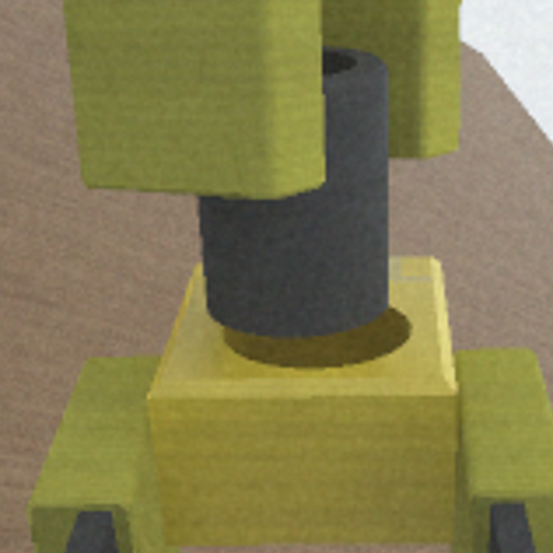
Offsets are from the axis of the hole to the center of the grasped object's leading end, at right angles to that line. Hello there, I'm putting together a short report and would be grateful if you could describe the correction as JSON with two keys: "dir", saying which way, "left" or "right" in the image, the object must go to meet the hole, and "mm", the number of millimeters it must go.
{"dir": "right", "mm": 2.0}
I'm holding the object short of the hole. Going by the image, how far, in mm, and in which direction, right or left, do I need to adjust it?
2.0 mm, right
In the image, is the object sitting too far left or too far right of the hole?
Left
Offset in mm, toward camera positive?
-3.0 mm
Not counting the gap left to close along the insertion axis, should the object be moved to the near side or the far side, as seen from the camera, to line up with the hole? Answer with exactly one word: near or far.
near
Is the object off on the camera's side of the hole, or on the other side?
the other side
